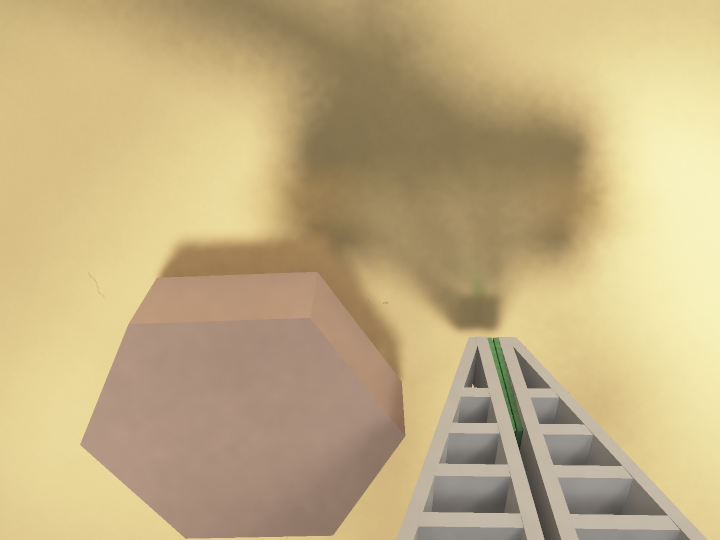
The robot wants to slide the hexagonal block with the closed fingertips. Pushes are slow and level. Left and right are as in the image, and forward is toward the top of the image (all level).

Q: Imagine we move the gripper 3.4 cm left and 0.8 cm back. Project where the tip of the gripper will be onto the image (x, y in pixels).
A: (333, 384)

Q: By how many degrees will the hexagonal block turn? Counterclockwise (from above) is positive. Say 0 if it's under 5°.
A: 0
